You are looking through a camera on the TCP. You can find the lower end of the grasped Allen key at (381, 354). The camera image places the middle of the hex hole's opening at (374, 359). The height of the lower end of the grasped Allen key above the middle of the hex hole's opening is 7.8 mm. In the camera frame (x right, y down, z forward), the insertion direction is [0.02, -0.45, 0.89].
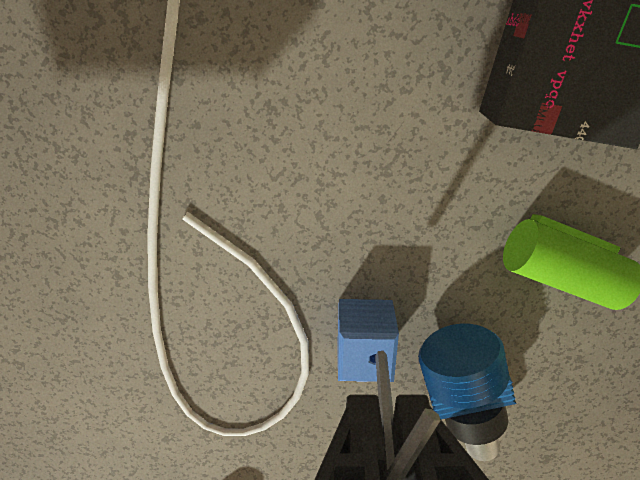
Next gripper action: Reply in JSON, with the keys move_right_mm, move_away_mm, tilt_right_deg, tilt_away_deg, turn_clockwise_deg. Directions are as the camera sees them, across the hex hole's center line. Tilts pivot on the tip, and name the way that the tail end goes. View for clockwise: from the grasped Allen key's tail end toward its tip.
{"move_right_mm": -2.3, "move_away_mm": 8.3, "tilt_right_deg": 1, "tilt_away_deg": 10, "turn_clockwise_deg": -23}

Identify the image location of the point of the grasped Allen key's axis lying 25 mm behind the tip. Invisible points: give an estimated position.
(385, 399)

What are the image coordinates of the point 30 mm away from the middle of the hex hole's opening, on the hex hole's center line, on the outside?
(382, 426)

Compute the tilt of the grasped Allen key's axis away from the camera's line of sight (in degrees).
30

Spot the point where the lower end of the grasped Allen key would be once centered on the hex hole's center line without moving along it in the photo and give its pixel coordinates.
(376, 374)

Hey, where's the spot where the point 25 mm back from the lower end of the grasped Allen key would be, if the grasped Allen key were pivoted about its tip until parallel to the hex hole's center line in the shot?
(388, 412)
